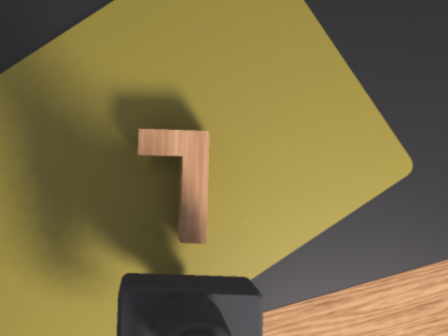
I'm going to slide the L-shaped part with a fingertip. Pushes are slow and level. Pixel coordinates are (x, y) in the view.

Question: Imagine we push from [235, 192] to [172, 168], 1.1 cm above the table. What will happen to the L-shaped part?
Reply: It slides along with almost no turn.
